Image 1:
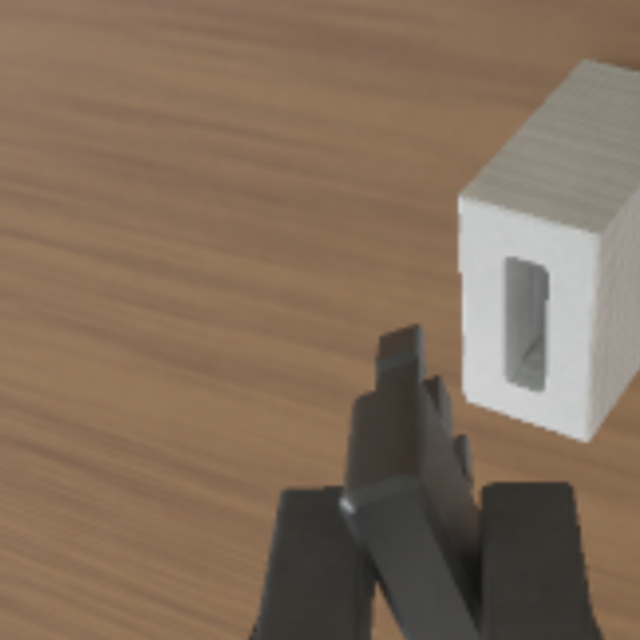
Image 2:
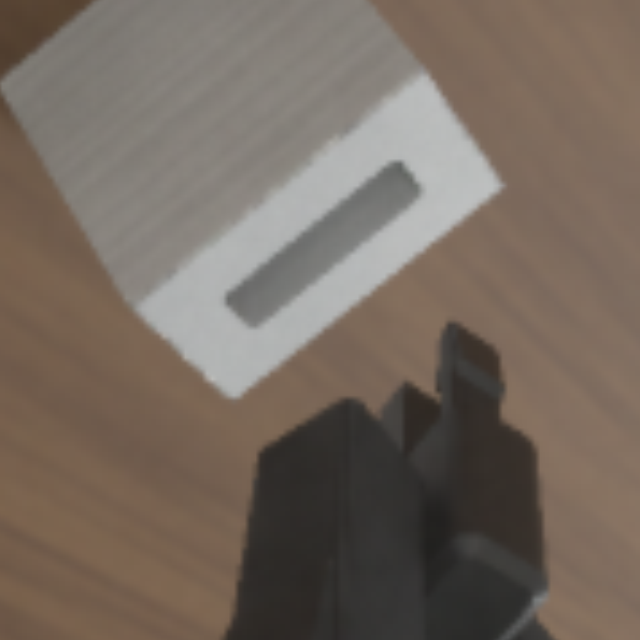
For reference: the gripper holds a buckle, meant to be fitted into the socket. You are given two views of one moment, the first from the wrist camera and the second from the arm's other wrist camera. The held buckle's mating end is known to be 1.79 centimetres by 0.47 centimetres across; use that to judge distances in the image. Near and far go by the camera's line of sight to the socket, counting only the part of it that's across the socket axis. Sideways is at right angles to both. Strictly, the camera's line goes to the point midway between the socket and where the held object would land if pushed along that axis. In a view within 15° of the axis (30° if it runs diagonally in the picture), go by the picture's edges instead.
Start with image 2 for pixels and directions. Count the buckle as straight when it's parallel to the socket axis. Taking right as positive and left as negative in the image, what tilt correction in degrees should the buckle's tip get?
-16°

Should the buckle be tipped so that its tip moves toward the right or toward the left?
Its tip should move toward the left.

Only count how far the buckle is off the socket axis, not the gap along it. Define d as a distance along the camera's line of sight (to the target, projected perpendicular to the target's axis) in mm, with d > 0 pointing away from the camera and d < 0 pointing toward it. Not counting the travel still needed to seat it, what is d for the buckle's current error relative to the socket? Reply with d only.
4

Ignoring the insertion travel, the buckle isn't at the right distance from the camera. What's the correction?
Bring it closer to the camera.

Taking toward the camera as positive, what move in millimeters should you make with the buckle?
4 mm

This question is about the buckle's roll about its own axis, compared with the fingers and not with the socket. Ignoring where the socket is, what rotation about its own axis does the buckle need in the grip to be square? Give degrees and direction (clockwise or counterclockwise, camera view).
19° clockwise

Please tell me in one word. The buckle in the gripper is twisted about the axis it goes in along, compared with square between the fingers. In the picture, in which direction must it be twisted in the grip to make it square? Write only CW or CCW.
CW

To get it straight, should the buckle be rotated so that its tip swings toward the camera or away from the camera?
Toward the camera

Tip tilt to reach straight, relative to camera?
29° toward the camera.

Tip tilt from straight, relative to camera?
29° away from the camera.

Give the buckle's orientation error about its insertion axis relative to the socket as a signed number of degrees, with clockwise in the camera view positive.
-22°

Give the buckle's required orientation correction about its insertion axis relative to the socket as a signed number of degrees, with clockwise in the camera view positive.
22°

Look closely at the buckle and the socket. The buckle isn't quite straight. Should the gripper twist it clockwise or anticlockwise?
clockwise
